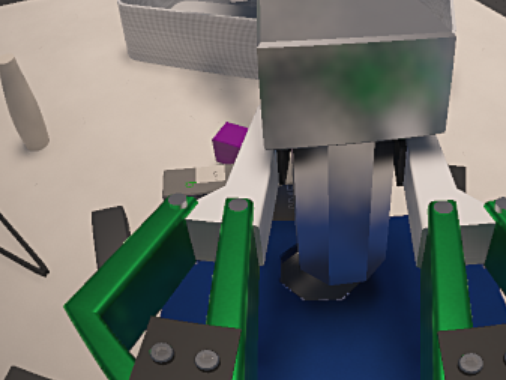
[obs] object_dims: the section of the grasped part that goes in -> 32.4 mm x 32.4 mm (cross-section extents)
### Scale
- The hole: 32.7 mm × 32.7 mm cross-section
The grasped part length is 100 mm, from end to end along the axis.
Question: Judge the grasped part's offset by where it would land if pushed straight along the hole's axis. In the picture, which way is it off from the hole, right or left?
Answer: right

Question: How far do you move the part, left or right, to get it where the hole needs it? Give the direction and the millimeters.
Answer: 7.5 mm left

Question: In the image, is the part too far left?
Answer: No
